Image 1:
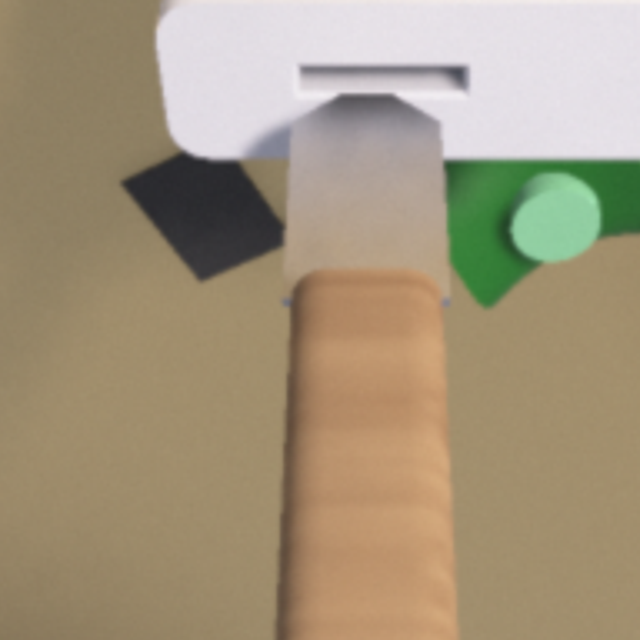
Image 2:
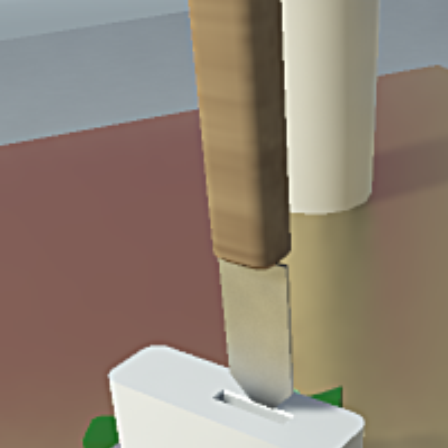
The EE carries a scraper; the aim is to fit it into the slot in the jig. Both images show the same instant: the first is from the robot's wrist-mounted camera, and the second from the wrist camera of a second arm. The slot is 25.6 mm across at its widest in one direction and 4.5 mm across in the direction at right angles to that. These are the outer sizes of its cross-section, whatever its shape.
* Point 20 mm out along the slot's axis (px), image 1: [382, 166]
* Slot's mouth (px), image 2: [252, 406]
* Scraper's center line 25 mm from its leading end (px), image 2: [257, 332]
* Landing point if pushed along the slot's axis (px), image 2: [262, 405]
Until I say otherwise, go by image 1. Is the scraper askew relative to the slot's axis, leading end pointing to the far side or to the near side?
Far side
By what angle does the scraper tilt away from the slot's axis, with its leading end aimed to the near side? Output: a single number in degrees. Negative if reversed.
-2.2
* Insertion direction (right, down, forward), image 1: [0.00, -0.85, 0.53]
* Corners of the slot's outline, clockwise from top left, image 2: [214, 397], [223, 390], [291, 415], [282, 423]
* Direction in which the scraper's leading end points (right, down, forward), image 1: [0.00, -0.82, 0.57]
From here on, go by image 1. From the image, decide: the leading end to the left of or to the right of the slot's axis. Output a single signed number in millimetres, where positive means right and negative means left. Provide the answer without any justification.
-2
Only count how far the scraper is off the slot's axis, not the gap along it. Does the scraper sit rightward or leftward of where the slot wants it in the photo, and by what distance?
Leftward, 2 mm
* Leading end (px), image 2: [262, 404]
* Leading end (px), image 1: [366, 95]
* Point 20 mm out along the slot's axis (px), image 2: [249, 348]
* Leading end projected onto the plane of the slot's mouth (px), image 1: [366, 94]
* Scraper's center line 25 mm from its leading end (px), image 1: [366, 196]
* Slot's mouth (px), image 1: [381, 81]
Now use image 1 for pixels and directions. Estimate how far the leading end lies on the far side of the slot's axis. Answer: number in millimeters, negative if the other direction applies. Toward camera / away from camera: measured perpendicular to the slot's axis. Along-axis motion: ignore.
+2
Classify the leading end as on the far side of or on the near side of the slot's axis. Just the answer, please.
Far side
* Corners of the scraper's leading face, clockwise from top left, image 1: [340, 93], [392, 93], [392, 97], [340, 97]
